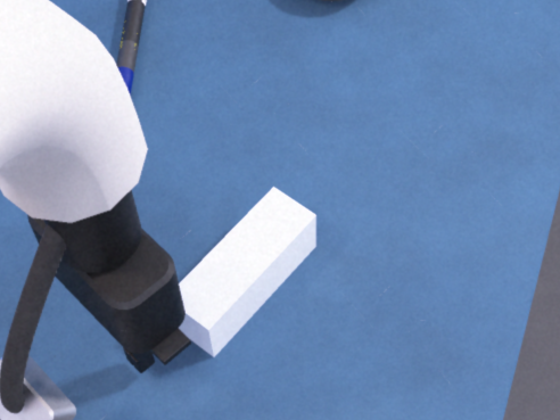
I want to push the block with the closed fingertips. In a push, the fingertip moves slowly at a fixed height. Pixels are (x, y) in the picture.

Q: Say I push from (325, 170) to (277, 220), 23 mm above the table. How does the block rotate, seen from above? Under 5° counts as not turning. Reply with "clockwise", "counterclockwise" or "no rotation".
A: no rotation
